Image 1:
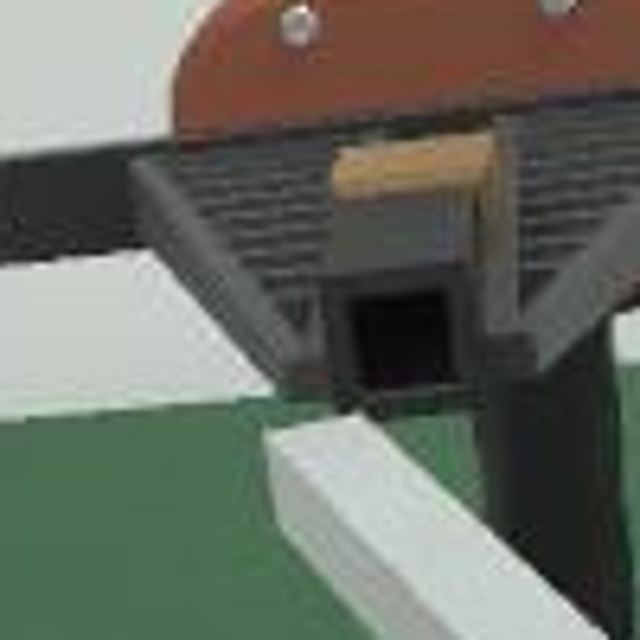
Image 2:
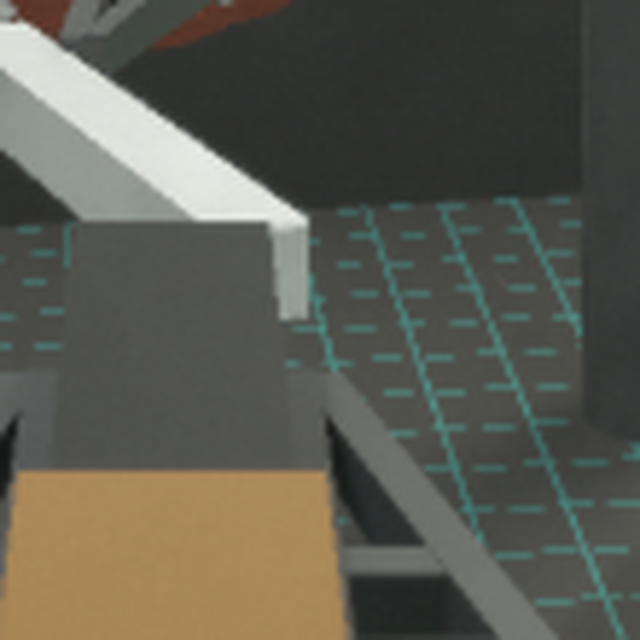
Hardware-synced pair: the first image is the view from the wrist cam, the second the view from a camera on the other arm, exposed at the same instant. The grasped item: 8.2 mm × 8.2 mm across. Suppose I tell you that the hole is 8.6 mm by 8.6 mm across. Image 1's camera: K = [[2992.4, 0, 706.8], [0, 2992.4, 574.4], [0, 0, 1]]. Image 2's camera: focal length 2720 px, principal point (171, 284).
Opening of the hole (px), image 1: (402, 343)
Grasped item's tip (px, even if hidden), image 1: (317, 468)
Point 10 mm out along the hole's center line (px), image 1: (398, 368)
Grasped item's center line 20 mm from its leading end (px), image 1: (386, 538)
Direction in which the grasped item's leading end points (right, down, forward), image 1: [-0.38, -0.30, 0.88]
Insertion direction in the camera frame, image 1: [-0.06, -0.28, 0.96]
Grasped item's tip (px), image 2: (260, 276)
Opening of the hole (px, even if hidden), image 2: (171, 311)
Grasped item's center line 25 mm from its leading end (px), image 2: (160, 198)
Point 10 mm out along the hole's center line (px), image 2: (171, 261)
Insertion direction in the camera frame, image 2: [0.00, 0.36, -0.93]
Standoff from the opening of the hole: 20.7 mm
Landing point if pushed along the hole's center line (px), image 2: (269, 381)
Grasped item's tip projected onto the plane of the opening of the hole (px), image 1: (333, 410)

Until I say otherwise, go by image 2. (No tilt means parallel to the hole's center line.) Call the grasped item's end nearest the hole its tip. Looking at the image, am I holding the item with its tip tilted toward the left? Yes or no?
No

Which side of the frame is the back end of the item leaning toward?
Left

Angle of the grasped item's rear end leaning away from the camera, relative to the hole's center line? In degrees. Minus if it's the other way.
3

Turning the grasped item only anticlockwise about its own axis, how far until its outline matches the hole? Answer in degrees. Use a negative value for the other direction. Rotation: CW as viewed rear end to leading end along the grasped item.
0

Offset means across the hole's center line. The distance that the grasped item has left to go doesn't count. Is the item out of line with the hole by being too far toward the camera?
No

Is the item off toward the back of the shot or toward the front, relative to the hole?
Toward the back

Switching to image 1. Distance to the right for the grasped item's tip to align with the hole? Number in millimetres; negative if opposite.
6.4

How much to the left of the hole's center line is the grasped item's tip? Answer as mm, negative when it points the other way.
6.4

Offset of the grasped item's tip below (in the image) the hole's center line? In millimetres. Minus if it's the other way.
6.0

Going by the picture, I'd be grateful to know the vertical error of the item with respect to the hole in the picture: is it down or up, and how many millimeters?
Down, 6.0 mm
